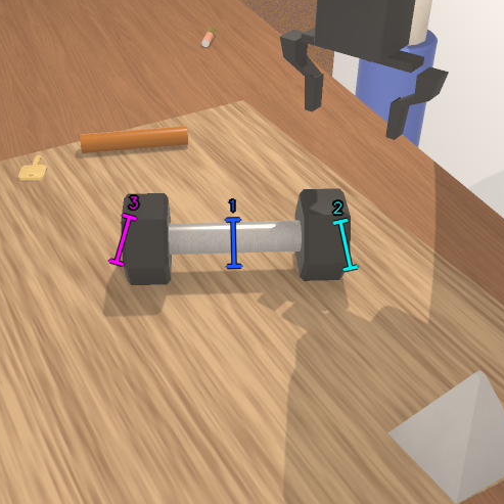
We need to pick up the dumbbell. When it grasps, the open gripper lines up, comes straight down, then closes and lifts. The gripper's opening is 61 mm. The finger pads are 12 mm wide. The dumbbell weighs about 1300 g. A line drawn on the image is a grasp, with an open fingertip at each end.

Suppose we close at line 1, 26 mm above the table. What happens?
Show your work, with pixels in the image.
Open fingertips: (234, 266) and (233, 219)
Way in: clear.
The fingers overlap it by 16 mm from their tips.
Width at the pads: 23 mm
Once gripped, the pads press on it head-on.
Weight: about 1300 g
Center of mass: (234, 237), 1 mm horizontally from the middle of where it's gripped
The pads can hold that.
Answer: It's held firmly, and lifts cleanly.
